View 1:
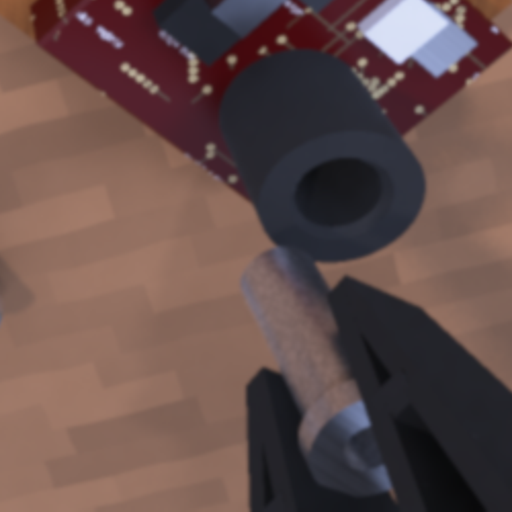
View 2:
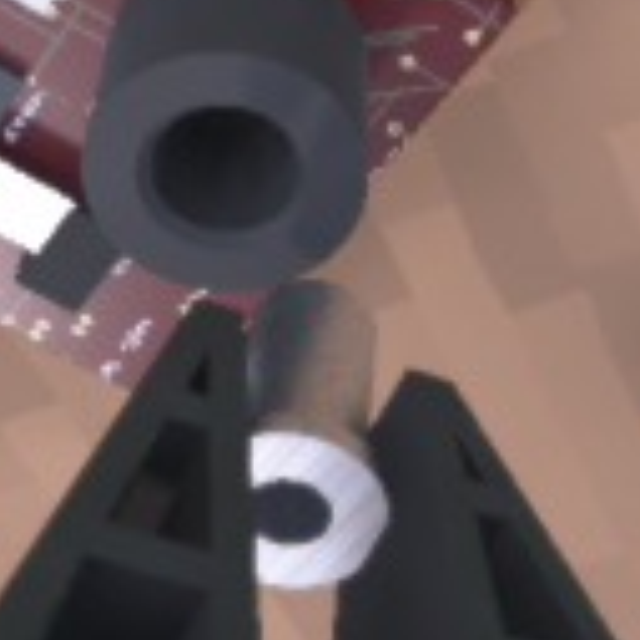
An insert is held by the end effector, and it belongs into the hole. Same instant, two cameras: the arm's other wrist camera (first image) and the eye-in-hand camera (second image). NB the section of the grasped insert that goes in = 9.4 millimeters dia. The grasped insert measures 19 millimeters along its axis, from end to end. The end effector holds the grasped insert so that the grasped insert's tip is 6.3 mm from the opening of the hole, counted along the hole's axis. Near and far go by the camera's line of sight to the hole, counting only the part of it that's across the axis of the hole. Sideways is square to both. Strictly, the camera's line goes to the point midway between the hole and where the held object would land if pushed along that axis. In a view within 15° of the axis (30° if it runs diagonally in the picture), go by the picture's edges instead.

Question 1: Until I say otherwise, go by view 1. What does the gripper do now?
Swing the insert's tail end 6 degrees left, pivoting on its tip. Shift the insert 11.1 mm right. Then push it straight in.
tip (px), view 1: (278, 278)
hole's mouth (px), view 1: (341, 199)
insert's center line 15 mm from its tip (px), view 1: (347, 403)
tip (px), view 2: (312, 334)
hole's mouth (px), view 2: (224, 178)
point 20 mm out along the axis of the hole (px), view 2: (206, 362)
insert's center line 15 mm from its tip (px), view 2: (293, 469)
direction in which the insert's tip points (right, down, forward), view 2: [0.08, -0.50, 0.86]
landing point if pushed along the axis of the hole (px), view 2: (314, 279)
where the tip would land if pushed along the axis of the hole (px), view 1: (259, 234)

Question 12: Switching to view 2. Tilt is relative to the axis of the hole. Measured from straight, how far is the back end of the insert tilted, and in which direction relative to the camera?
4°, toward the camera

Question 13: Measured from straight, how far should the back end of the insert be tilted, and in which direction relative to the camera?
4°, away from the camera
